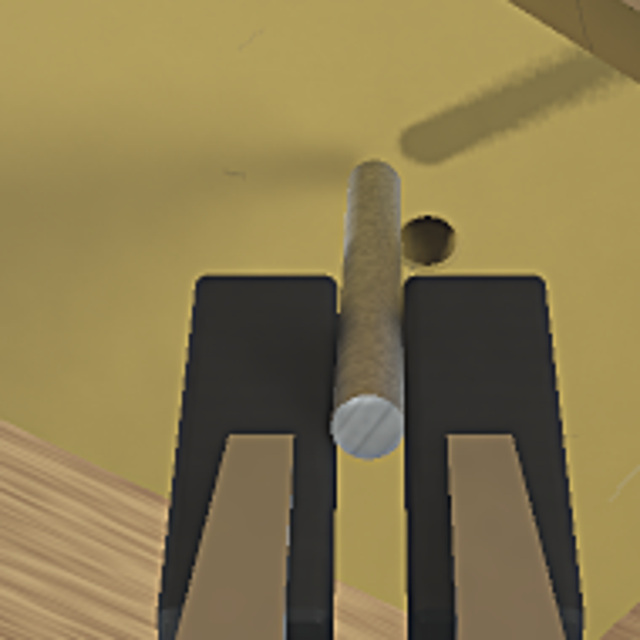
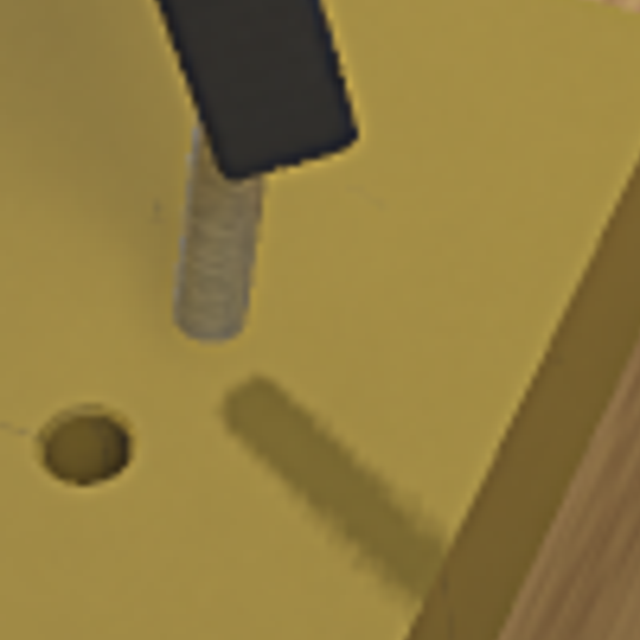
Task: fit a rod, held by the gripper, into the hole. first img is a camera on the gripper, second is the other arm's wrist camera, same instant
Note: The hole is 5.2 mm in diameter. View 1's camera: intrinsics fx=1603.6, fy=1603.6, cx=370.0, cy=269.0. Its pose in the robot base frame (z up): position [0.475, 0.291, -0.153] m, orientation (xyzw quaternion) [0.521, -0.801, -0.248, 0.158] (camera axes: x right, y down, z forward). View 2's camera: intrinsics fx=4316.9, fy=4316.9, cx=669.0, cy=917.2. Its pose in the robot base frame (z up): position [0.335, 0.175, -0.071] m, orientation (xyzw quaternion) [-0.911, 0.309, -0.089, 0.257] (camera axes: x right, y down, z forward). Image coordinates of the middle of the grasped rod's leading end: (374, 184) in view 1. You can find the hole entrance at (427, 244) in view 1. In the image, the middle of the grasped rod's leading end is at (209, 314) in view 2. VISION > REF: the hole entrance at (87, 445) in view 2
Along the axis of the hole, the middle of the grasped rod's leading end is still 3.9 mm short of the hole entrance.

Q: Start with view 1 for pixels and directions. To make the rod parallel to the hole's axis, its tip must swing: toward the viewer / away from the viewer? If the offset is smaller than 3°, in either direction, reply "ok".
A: Toward
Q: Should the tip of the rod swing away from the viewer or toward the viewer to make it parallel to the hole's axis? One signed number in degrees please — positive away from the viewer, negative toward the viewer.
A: -10
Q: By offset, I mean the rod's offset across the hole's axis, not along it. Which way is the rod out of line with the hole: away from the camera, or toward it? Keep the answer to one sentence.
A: It is out of line toward the camera.
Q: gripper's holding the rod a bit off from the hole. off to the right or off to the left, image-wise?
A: to the left
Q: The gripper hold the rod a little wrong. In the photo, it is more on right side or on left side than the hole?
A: Left side
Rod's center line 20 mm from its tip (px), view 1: (371, 285)
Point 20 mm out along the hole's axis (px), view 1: (433, 386)
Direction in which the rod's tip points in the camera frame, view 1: [0.01, -0.41, 0.91]
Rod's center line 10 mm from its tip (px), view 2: (224, 196)
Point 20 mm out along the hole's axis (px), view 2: (45, 217)
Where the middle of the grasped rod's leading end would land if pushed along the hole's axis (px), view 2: (215, 357)
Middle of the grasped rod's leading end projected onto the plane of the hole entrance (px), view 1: (374, 160)
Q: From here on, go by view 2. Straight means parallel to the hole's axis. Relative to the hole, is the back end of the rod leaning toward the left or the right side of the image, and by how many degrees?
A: Toward the right side, 10 degrees
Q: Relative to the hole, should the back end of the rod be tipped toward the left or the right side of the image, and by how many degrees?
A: Toward the left side, 10 degrees
